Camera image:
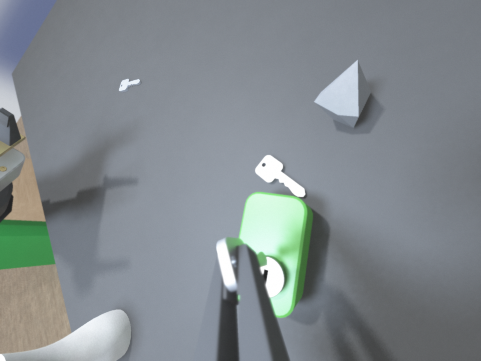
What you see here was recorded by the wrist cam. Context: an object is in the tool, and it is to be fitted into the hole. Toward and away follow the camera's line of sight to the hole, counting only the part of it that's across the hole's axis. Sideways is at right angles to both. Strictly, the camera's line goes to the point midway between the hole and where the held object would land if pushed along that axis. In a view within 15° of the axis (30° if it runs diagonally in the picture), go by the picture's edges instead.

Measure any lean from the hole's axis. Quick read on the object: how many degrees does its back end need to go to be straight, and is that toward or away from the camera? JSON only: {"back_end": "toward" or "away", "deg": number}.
{"back_end": "away", "deg": 2.7}

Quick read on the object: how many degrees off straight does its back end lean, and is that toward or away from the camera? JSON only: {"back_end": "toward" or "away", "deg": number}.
{"back_end": "toward", "deg": 2.7}

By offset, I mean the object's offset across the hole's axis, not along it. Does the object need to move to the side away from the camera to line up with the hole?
Yes

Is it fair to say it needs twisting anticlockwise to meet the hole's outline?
No

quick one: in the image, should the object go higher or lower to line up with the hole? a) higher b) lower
b

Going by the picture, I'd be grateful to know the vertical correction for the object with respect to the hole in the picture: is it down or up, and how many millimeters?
Down, 8 mm

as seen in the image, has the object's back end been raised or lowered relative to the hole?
it's been raised.

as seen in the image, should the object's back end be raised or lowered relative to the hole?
it should be lowered.

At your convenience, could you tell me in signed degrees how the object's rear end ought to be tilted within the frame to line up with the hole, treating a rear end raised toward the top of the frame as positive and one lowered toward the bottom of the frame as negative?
-2.4°
